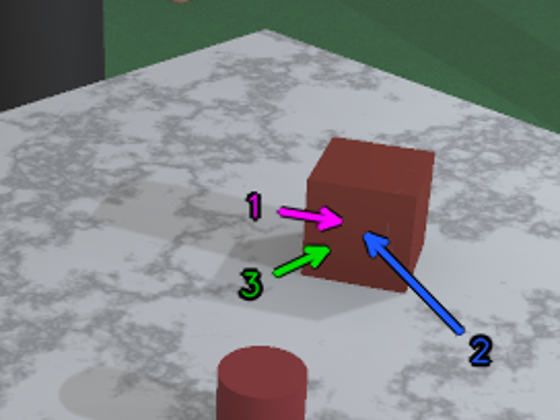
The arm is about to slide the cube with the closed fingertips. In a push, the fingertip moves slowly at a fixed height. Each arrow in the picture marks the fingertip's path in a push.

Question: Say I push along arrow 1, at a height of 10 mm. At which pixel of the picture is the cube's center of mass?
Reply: (368, 213)

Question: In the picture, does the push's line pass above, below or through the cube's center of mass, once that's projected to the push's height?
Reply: Above it

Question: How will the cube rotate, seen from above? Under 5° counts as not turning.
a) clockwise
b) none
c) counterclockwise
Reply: a
